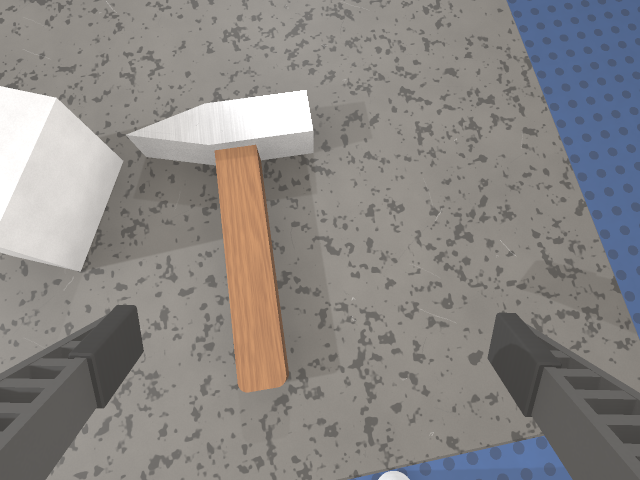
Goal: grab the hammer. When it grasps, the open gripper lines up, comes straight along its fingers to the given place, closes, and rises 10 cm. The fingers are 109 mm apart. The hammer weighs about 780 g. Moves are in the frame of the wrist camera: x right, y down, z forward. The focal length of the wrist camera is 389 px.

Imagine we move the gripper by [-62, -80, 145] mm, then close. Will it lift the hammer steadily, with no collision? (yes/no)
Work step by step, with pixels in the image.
Open fingertips: [148, 163] and [307, 166]
Their height above the table: 15 mm
Way in: clear.
The fingers overlap it by 15 mm from their tips.
Width at the pads: 28 mm
Once gripped, the pads press on it head-on.
Weight: about 780 g
Center of mass: [242, 141]
The pads can hold that.
Answer: yes

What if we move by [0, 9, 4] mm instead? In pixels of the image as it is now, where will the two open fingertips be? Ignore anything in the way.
[147, 354] and [487, 361]

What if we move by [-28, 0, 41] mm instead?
[118, 306] and [380, 311]

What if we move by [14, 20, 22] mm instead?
[206, 370] and [503, 375]
